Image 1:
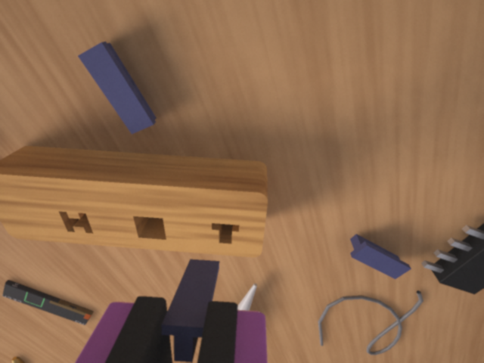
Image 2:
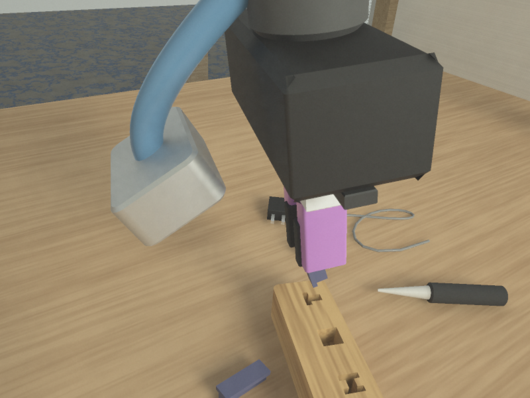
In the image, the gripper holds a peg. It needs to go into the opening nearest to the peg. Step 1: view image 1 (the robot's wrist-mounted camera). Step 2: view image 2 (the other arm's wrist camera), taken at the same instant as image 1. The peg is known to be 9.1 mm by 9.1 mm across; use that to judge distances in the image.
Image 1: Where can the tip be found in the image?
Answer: (204, 273)

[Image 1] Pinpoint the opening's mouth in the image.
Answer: (225, 234)

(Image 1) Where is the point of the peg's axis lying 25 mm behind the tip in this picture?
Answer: (185, 338)

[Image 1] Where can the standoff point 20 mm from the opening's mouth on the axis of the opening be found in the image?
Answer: (217, 281)

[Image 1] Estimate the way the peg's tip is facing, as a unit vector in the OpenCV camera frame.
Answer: [0.03, -0.23, 0.97]

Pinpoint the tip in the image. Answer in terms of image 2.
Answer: (318, 279)

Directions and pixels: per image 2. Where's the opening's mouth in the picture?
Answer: (312, 298)

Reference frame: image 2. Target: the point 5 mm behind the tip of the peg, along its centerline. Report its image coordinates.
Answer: (316, 272)

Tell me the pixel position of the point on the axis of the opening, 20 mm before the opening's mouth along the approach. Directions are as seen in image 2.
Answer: (317, 270)

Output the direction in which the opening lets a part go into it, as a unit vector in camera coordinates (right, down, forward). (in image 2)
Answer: [-0.07, 0.85, 0.53]

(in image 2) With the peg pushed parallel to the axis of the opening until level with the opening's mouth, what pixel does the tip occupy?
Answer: (314, 303)

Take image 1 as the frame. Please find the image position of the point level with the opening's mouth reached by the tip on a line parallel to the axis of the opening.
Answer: (213, 232)

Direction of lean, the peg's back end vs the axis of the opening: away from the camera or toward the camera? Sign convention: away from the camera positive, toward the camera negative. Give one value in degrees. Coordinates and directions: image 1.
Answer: -20

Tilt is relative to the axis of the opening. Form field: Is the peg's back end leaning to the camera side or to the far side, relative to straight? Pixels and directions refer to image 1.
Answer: The back end leans 20° to the camera side.

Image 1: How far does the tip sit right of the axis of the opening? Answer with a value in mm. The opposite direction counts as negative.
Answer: -4.4

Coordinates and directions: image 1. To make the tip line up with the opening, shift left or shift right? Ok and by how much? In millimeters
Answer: Right, 4.4 mm

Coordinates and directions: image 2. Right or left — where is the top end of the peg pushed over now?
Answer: It is pushed over to the left.

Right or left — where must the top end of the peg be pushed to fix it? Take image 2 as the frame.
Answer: It must be pushed to the right.

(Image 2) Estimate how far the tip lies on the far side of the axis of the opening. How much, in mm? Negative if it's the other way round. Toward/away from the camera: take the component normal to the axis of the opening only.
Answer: -4.2

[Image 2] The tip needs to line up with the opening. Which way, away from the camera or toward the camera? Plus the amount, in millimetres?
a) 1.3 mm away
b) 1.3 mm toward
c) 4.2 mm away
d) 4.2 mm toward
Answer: c
